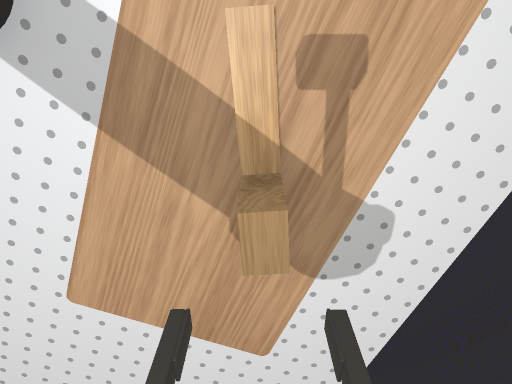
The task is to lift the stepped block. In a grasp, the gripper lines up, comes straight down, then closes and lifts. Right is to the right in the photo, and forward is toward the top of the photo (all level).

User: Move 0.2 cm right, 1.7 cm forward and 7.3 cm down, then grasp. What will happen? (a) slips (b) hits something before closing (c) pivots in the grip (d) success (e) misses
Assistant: d

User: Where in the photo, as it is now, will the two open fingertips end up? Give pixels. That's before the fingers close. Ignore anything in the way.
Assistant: (214, 208) and (307, 208)

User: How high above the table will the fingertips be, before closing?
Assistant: 7.0 cm

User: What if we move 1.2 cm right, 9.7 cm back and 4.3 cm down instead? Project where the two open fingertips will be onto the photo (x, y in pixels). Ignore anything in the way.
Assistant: (232, 371) and (316, 371)

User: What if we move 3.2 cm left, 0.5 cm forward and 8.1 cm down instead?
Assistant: (168, 217) and (255, 217)

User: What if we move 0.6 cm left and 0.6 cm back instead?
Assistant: (178, 328) and (310, 328)
